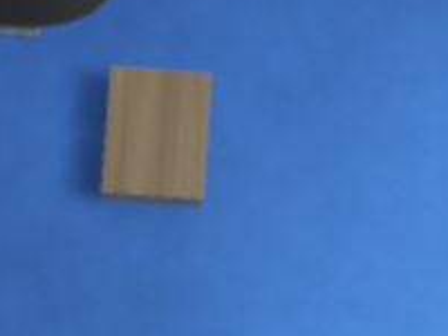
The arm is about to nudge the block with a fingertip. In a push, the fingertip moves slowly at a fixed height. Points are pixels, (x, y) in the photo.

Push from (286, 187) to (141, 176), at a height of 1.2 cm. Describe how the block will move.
It slides, and turns clockwise by about 35° (seen from above).
